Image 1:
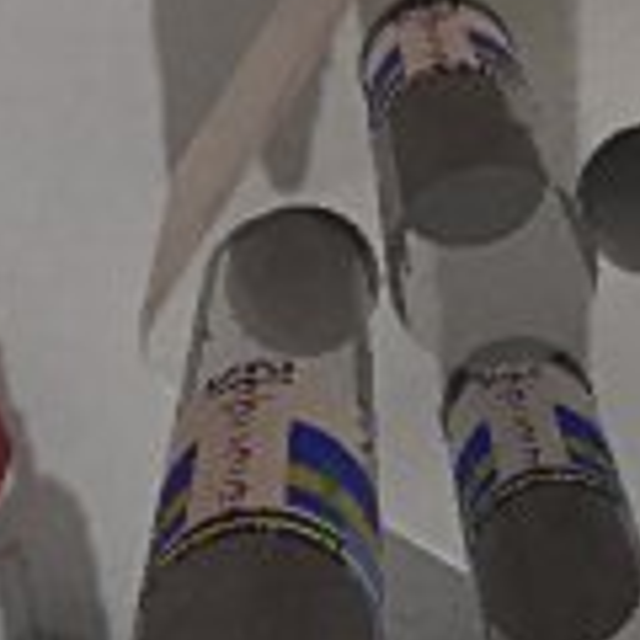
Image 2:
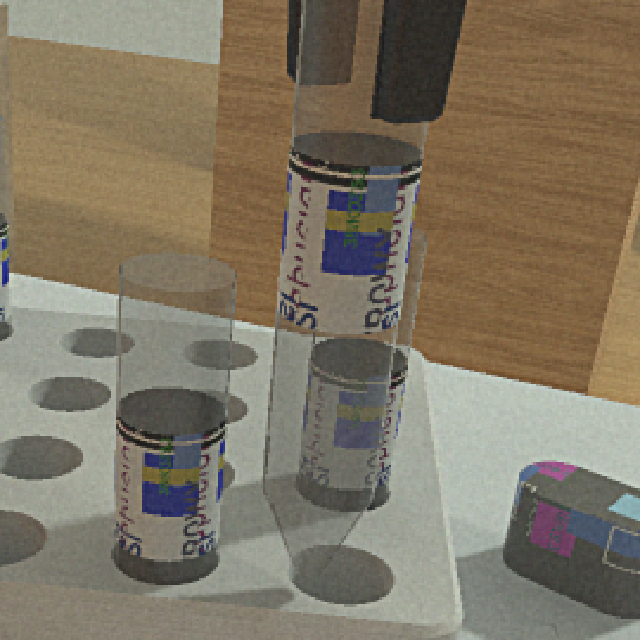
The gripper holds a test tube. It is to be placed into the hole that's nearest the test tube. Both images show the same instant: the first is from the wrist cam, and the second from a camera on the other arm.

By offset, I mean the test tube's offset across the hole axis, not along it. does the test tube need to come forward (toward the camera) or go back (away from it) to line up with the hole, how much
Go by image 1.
back, 10 mm

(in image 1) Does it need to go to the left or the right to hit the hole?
right

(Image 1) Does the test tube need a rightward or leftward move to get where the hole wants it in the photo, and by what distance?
Rightward, 2 mm

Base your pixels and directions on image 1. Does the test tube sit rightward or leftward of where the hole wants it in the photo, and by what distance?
Leftward, 2 mm
